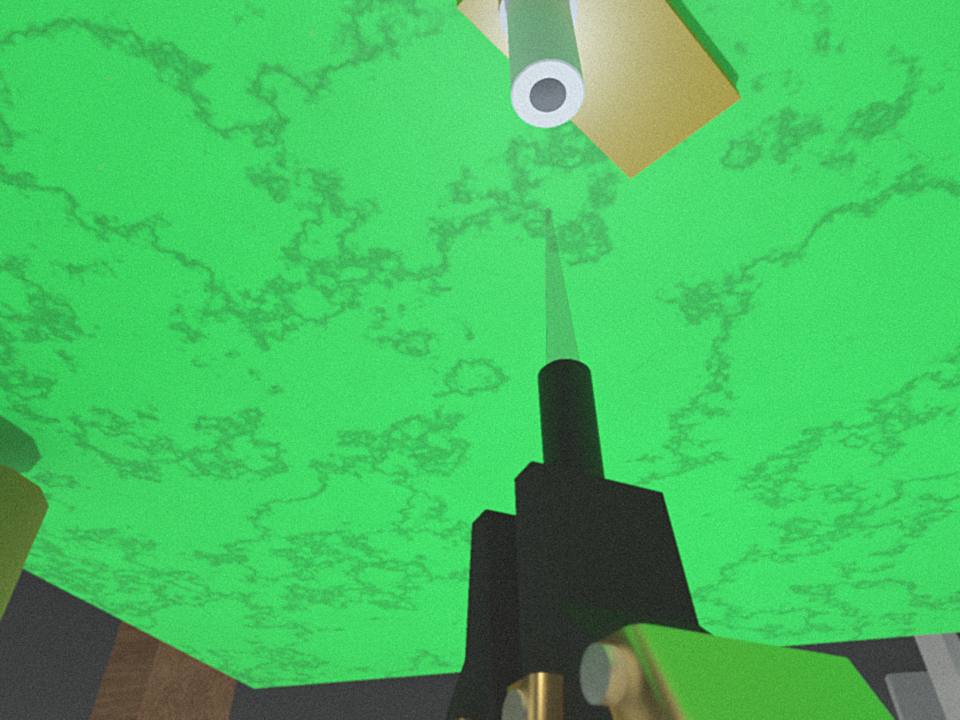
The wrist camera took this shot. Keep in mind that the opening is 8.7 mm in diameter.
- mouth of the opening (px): [547, 95]
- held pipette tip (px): [547, 210]
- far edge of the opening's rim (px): [549, 112]
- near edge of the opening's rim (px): [546, 77]
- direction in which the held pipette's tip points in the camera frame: [0.00, -0.77, 0.64]
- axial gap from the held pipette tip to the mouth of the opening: 40 mm
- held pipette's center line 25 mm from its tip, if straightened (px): [556, 300]
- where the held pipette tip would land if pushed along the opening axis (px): [537, 103]
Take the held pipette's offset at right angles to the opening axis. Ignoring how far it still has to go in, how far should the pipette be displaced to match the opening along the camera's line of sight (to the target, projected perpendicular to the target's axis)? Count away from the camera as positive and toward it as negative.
-2 mm
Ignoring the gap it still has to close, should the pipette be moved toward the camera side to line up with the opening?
Yes
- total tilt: 0°
